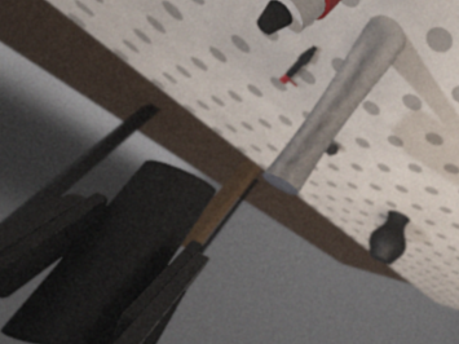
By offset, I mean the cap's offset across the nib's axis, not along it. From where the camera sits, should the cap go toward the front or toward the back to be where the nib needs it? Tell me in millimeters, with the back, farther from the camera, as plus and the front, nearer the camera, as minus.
-32.3 mm
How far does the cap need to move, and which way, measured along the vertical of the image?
9.5 mm toward the top
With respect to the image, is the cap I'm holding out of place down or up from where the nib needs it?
down
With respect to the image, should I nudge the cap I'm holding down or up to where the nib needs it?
up
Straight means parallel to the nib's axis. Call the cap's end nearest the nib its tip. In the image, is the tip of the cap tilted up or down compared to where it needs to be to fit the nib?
up
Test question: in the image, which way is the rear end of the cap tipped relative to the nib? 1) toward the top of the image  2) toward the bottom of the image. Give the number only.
2
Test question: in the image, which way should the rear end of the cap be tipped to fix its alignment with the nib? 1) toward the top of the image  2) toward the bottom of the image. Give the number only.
1
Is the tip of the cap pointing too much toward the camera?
No
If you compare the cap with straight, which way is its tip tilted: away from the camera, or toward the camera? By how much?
Away from the camera, 3 degrees
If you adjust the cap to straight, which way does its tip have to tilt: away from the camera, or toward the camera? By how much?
Toward the camera, 3 degrees
